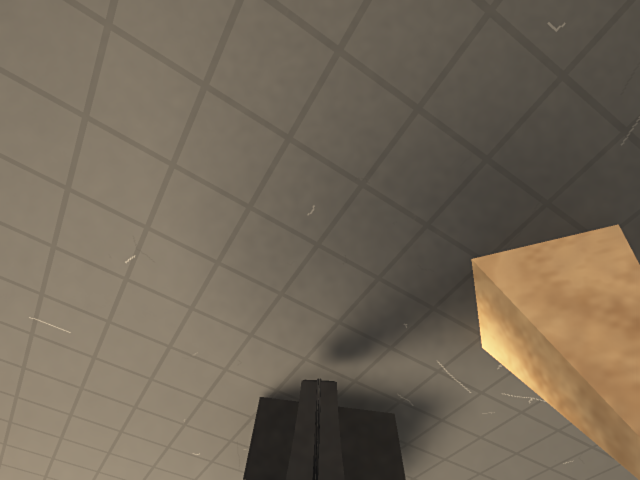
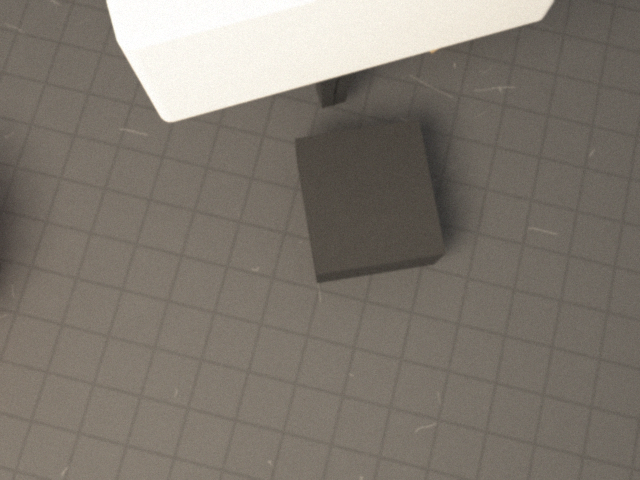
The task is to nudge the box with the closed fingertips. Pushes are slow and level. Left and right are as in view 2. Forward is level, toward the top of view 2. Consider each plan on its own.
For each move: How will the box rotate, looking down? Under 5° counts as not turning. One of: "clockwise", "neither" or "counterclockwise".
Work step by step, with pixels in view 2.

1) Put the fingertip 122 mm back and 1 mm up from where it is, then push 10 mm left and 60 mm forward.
Center of mass: (366, 203)
Path: (331, 351) to (309, 222)
Looking along the push, its line passes 27 mm left of the center of mass.
Pushing on the left turns it clockwise.
Answer: clockwise

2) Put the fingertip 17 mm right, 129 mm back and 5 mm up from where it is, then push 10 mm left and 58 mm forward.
Center of mass: (366, 203)
Path: (370, 367) to (348, 237)
Looking along the push, its line passes 11 mm left of the center of mass.
Pushing on the left turns it clockwise.
Answer: clockwise

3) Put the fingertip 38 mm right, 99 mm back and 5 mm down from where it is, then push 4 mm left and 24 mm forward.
Center of mass: (366, 203)
Path: (413, 302) to (403, 251)
Looking along the push, its line passes 14 mm right of the center of mass.
Pushing on the right turns it counterclockwise.
Answer: counterclockwise

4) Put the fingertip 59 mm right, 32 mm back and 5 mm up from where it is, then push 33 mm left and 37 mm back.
Center of mass: (366, 203)
Path: (457, 158) to (387, 234)
Looking along the push, its line passes 17 mm left of the center of mass.
Pushing on the left turns it clockwise.
Answer: clockwise

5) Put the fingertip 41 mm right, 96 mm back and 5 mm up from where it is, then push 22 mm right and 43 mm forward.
Center of mass: (366, 203)
Path: (421, 294) to (467, 202)
Looking along the push, its line passes 41 mm right of the center of mass.
Pushing on the right turns it counterclockwise.
Answer: counterclockwise
